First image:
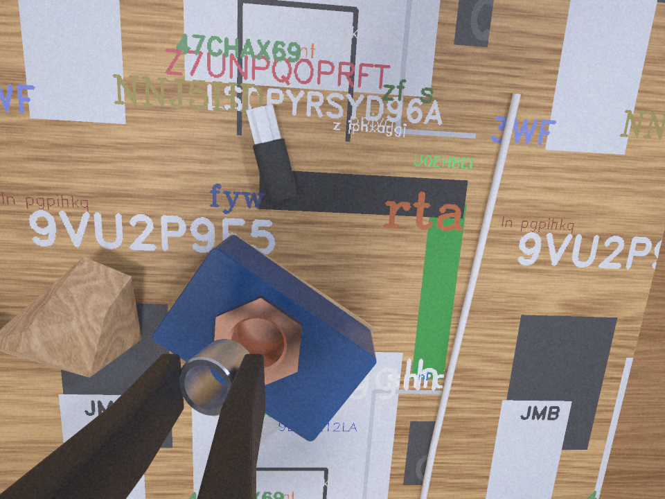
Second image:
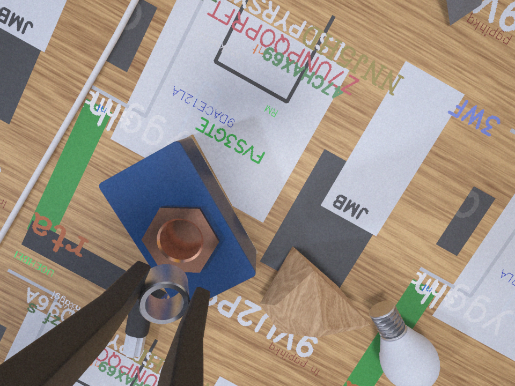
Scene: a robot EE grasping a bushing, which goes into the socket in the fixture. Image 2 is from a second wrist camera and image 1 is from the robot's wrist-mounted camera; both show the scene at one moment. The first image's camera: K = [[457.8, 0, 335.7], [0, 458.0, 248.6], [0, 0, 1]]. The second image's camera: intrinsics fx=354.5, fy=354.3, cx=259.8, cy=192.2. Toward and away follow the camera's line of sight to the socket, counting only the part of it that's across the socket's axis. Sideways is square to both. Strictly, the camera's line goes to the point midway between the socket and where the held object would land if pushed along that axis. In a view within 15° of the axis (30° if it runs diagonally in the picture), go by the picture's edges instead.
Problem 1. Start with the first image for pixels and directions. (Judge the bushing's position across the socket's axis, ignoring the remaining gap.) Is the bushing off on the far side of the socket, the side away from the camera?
No
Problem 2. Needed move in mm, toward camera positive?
-4.7 mm
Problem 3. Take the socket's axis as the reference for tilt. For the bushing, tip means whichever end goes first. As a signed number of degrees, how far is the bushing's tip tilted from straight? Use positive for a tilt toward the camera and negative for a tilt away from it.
+7°
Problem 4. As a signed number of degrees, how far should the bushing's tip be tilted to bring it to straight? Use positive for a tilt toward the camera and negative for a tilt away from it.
-7°
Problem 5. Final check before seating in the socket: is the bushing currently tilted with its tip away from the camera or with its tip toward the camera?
It is tilted with its tip 7° toward the camera.
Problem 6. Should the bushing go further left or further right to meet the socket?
right
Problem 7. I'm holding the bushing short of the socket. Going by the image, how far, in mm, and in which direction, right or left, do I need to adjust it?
6.4 mm, right
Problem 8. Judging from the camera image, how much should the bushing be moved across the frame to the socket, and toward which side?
6.4 mm toward the right
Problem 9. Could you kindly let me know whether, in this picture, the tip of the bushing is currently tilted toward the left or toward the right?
The tip is tilted toward the right.
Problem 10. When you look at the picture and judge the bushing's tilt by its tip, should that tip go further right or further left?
The tip should go further left.
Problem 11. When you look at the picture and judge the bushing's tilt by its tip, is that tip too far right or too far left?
The tip is too far right.
